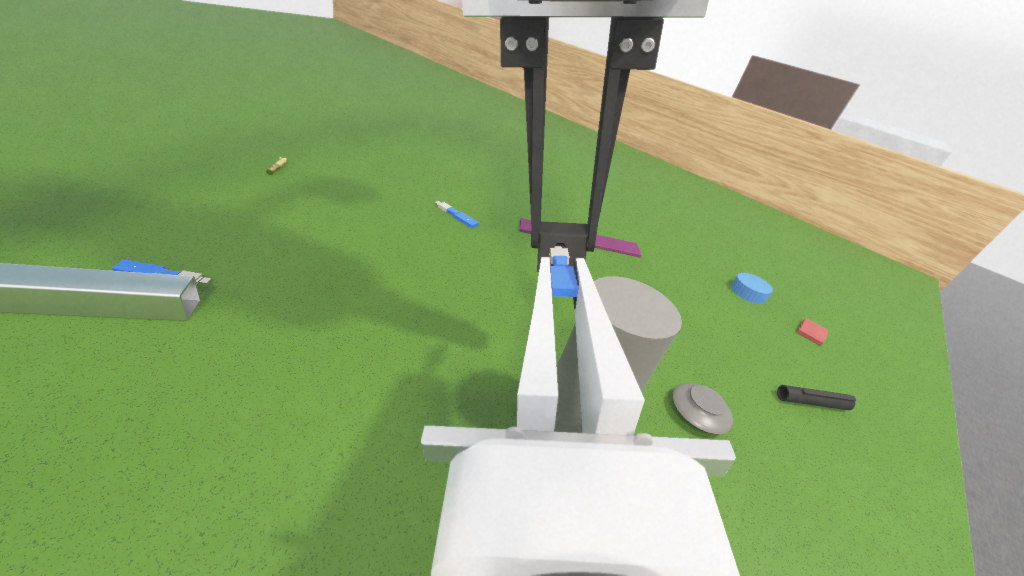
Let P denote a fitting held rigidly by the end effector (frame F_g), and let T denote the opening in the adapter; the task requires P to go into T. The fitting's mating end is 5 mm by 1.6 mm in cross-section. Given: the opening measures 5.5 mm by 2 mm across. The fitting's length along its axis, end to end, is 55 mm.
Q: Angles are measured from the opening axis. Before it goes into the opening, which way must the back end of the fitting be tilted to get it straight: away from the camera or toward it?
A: The back end must be tilted 7° away from the camera.
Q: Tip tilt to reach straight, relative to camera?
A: 7° toward the camera.
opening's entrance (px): (560, 244)
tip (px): (557, 248)
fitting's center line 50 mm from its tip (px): (564, 287)
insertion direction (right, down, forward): [0.12, -0.51, 0.85]
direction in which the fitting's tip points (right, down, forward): [0.05, -0.41, 0.91]
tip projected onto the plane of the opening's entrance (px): (558, 244)
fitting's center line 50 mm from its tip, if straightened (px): (554, 299)
